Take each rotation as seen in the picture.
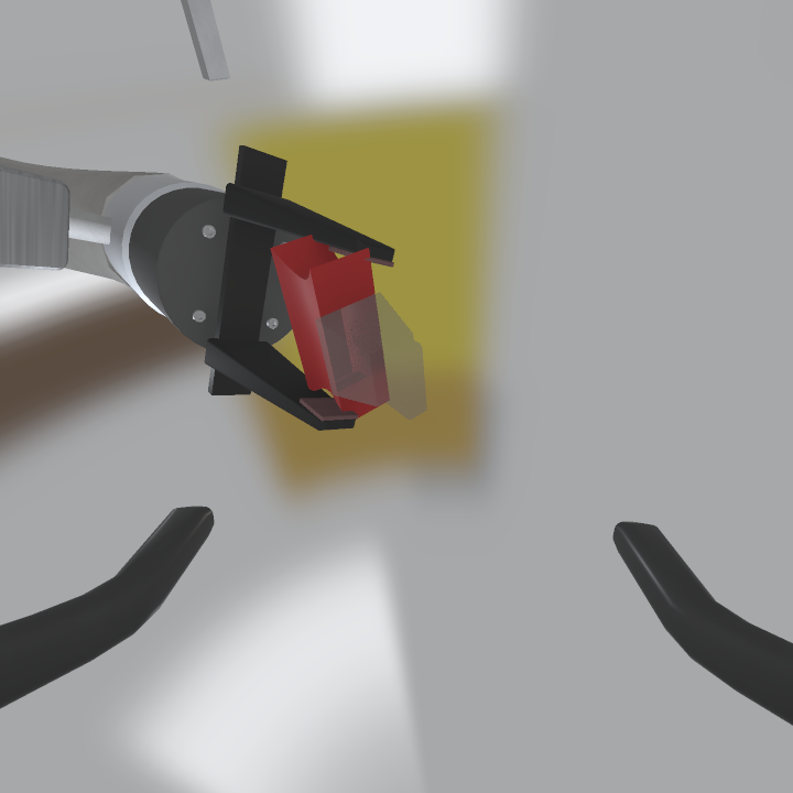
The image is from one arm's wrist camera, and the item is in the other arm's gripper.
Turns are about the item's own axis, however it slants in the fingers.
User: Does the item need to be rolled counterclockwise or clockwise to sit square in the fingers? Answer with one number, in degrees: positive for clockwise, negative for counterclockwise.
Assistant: +28
